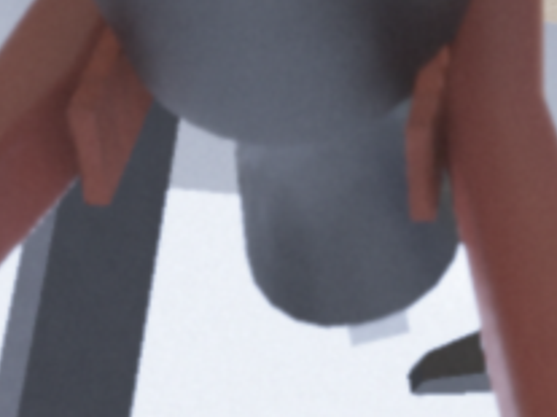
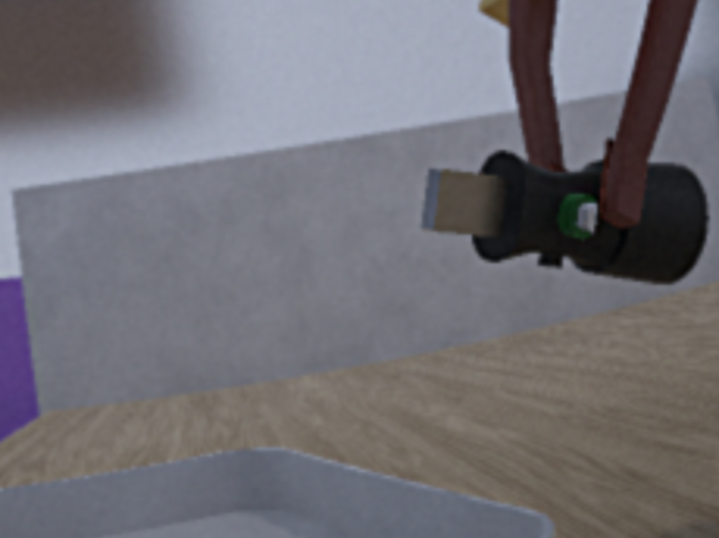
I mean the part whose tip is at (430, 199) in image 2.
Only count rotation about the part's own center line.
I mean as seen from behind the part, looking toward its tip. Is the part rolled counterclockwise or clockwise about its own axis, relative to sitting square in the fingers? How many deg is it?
Counterclockwise, 18 degrees

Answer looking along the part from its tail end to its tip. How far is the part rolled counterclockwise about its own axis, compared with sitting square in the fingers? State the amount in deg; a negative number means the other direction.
18

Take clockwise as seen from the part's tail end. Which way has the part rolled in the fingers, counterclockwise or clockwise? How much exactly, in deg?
Counterclockwise, 18 degrees

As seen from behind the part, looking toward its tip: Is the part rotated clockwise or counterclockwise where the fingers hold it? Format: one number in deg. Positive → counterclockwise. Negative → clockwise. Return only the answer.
18
